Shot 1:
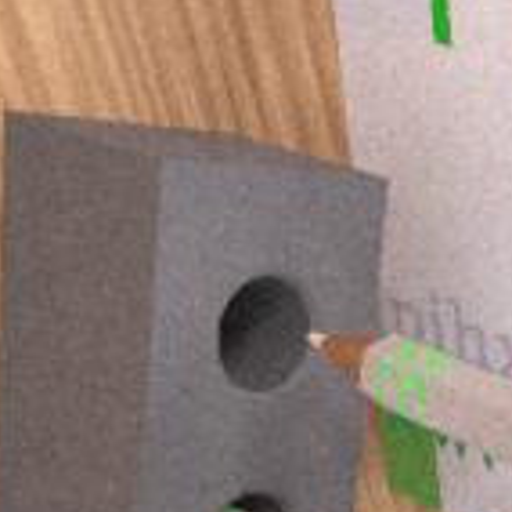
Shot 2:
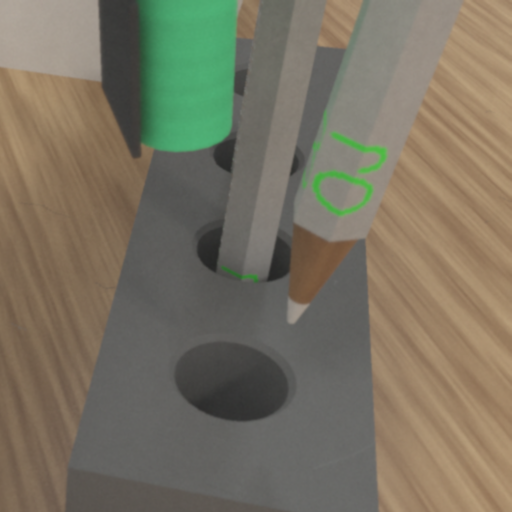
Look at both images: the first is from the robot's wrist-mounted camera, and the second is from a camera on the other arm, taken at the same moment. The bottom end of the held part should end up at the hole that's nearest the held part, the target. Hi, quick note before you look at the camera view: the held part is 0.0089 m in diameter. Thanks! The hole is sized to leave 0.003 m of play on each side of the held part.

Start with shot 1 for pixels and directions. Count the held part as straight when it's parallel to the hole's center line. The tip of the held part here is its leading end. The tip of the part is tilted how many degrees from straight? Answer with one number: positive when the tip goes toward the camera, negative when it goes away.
-5.0°

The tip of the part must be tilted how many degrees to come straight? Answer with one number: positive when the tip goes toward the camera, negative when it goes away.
+5.0°

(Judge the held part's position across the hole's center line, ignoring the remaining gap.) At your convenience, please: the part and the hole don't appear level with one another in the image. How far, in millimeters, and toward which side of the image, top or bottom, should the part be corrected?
Toward the bottom, 1.7 mm

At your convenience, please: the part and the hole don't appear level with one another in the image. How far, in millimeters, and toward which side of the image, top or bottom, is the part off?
Toward the top, 1.7 mm

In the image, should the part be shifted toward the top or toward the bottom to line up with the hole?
Toward the bottom

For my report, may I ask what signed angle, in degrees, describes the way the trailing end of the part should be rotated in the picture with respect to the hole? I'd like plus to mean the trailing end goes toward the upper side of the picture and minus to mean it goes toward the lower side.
+2.4°

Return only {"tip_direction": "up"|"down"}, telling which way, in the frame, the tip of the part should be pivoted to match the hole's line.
{"tip_direction": "down"}

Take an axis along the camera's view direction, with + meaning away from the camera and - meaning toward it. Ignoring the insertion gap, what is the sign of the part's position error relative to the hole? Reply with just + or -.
-

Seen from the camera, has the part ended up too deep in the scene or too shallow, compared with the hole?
Too shallow

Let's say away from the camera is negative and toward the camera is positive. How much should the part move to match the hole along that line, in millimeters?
-6.0 mm
